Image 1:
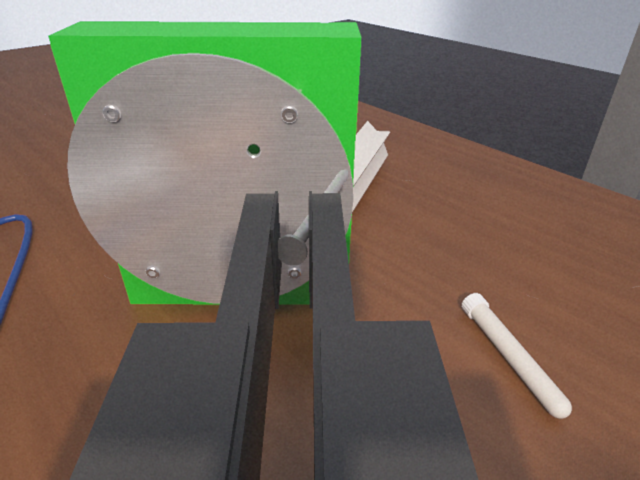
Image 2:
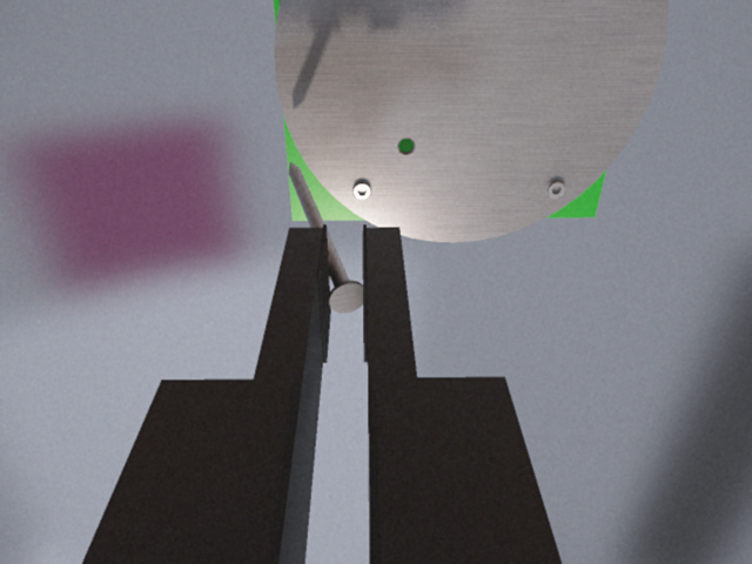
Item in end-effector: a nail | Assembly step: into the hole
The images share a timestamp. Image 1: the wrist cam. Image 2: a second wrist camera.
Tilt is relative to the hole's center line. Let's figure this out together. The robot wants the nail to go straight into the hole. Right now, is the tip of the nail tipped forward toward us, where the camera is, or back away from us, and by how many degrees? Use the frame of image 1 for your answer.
Back away from us, 5.6 degrees.

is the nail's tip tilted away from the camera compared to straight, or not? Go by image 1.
yes

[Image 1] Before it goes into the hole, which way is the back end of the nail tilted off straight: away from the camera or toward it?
The back end is tilted 5.6° toward the camera.

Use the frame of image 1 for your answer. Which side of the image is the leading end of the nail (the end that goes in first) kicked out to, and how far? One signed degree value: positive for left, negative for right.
-16.5°

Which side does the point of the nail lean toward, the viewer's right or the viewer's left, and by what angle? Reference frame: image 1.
The viewer's right, 16.5°

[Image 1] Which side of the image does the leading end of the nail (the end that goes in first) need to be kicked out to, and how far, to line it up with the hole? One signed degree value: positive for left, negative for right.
16.5°

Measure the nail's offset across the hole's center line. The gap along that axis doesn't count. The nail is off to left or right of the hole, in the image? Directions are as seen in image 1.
Right
